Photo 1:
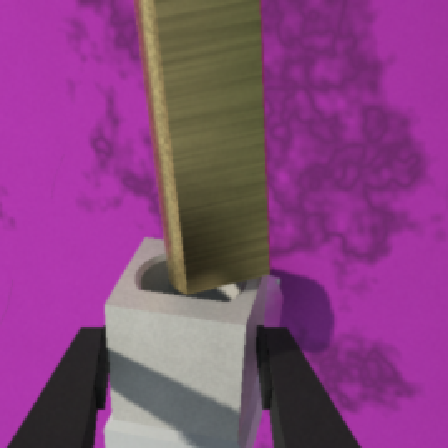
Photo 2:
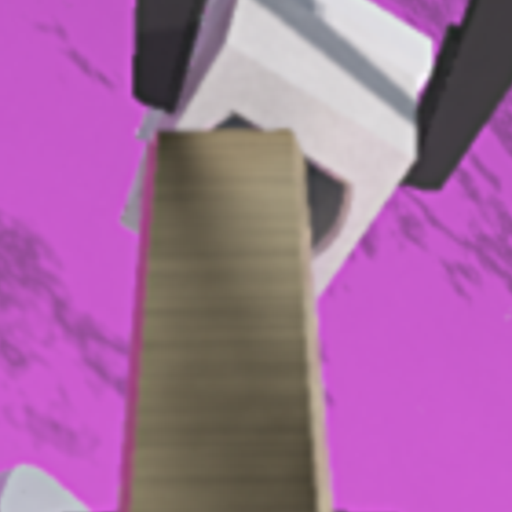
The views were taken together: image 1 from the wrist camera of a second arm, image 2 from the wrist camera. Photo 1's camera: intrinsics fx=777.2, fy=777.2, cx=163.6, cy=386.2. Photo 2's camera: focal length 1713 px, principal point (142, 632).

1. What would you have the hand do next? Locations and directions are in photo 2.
Tilt the held part's tail end 6° left and 2° to the near side, pivoting on its leading end. Roll it 31° clockwise, as seen from its tail end. Shift the held part 5 mm right and 2 mm to the far side. Then slide it straight in.
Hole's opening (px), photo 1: (191, 277)
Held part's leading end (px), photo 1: (219, 271)
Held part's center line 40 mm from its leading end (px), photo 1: (201, 51)
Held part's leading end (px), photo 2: (224, 173)
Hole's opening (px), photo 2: (263, 191)
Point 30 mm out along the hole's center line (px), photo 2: (243, 299)
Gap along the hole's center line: 3 mm
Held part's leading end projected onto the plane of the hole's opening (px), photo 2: (226, 165)
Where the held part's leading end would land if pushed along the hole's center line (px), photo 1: (219, 282)
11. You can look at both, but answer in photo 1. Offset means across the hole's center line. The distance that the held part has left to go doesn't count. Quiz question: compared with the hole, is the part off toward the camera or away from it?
Toward it
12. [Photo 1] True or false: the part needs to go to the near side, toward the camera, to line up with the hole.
False
